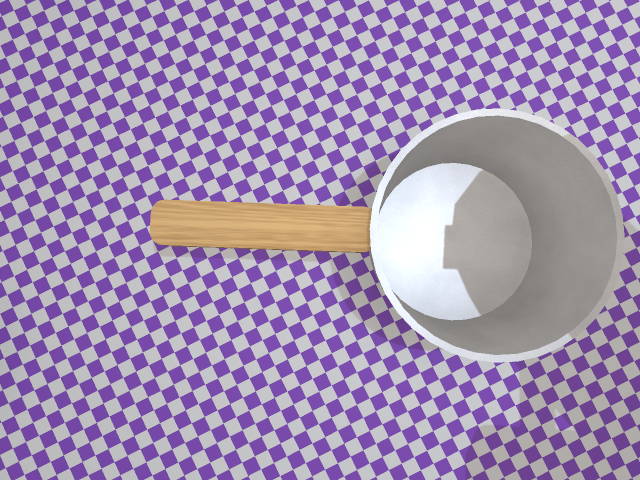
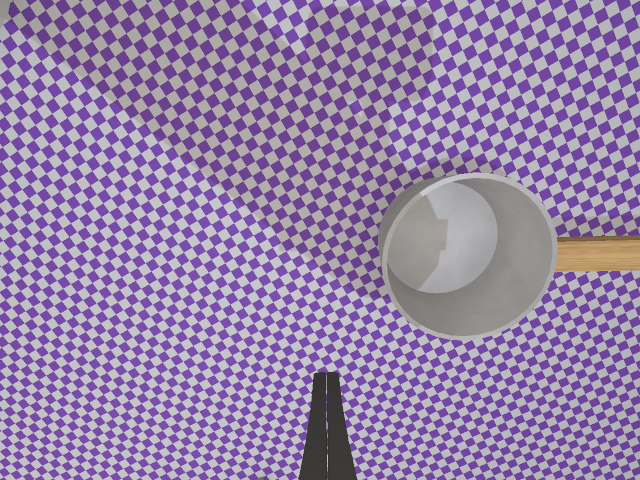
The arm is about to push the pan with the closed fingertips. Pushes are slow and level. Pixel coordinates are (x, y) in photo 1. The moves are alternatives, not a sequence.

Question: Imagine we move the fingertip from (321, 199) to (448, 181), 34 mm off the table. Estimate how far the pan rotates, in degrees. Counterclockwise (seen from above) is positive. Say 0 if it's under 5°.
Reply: -30

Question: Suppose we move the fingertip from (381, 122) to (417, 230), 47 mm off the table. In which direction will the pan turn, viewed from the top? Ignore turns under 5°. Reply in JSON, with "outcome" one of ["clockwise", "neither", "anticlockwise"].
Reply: {"outcome": "anticlockwise"}

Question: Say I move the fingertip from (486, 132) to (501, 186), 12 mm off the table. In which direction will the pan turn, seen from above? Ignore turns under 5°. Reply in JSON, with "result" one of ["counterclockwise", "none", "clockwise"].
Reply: {"result": "clockwise"}

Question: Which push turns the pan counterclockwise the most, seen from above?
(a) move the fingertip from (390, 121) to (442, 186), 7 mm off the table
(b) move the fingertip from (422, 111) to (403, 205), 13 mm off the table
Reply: (b)

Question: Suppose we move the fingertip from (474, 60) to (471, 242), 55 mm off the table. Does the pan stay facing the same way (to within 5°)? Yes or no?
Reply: Yes

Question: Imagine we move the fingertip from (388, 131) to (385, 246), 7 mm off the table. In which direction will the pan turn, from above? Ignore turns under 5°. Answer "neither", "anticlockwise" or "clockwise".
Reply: anticlockwise

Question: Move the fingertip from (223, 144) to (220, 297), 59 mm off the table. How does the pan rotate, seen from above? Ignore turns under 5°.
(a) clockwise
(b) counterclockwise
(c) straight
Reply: b

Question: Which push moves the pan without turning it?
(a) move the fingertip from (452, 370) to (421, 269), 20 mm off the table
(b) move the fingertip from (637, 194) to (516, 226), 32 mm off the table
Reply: (b)
